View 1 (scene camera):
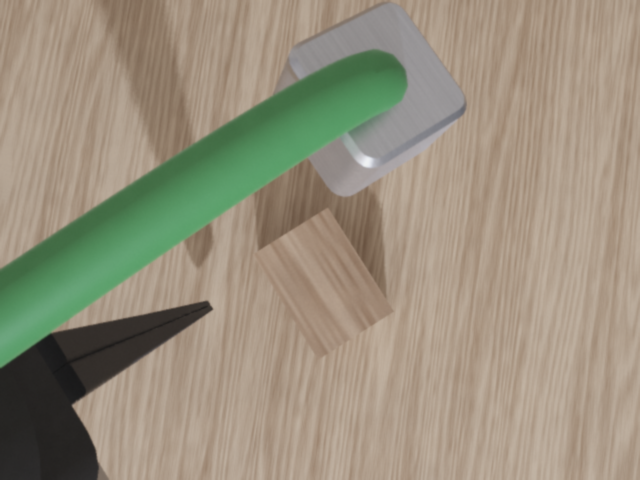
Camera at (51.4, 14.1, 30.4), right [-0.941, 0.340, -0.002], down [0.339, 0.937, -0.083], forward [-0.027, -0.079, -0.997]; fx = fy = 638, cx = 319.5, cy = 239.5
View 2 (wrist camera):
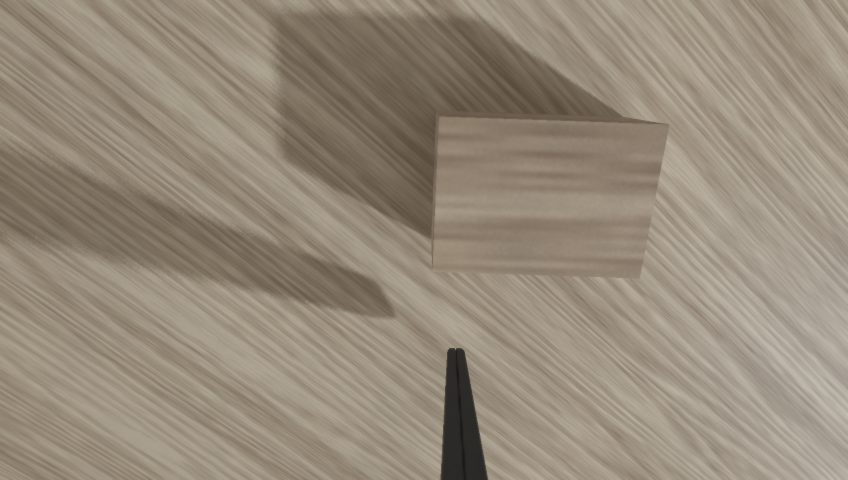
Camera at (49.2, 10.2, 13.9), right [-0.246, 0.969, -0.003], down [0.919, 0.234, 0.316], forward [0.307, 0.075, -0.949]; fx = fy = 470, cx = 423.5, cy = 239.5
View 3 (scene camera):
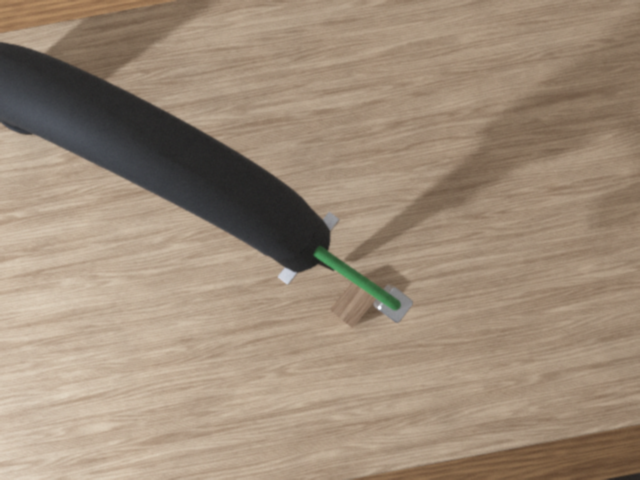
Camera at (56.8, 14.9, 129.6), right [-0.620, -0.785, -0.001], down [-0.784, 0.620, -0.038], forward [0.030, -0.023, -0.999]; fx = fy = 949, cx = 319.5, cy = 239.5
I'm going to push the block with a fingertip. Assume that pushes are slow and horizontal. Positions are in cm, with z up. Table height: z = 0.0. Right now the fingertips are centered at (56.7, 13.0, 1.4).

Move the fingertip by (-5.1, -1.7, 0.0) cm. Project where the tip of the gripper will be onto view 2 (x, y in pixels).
(445, 183)

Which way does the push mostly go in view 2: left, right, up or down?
up

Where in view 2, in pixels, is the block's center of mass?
(533, 190)

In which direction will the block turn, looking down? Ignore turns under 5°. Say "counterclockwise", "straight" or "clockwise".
clockwise
